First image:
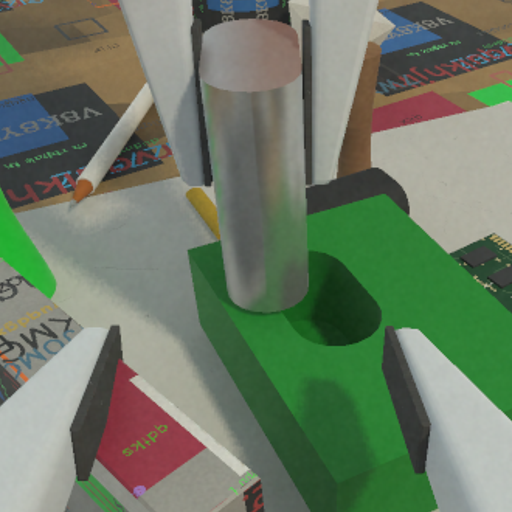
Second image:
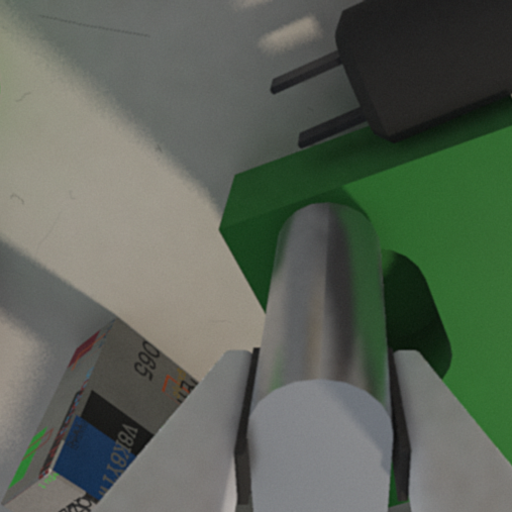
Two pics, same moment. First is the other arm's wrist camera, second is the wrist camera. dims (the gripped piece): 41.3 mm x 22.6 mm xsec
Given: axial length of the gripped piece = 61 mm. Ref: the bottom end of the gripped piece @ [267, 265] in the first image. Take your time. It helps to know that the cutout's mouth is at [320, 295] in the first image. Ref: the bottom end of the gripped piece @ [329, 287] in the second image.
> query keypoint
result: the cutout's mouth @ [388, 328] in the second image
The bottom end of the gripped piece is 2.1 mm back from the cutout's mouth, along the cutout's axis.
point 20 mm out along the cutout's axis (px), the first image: [319, 235]
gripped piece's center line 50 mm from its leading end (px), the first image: [254, 97]
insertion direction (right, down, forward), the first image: [-0.01, 0.71, 0.70]
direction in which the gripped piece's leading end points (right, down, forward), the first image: [-0.01, 0.71, 0.70]
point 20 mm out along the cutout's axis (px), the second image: [392, 378]
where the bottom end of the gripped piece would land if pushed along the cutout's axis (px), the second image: [329, 283]
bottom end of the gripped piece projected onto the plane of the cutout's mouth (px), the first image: [267, 271]

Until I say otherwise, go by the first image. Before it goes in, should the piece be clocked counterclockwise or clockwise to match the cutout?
counterclockwise

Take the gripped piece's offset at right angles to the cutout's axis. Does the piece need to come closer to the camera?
Yes.

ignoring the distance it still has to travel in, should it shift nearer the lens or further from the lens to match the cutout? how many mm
nearer the lens, 12 mm

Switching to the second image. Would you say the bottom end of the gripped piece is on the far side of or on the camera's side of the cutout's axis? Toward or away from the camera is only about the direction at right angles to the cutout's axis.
camera's side

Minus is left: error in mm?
-14 mm

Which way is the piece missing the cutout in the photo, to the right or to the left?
It's missing it to the left.
